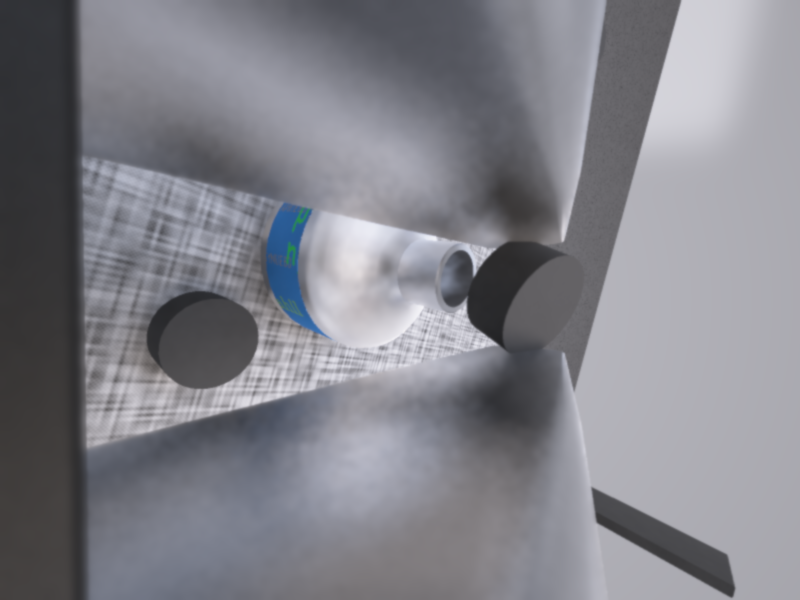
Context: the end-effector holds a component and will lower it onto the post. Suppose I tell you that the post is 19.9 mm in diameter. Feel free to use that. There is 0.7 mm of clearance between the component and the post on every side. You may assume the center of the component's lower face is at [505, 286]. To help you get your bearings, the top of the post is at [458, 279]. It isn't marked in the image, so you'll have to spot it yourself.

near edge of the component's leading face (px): [472, 277]
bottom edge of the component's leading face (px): [484, 330]
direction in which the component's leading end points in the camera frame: [-0.51, -0.44, 0.74]
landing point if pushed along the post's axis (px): [458, 278]
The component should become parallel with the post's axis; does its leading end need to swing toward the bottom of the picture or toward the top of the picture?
down
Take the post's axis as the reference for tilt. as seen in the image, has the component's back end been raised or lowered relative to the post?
it's been lowered.
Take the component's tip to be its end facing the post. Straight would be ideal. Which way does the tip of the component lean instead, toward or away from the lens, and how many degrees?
Away from the lens, 12°
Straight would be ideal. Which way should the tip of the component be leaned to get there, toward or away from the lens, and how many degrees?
Toward the lens, 12°
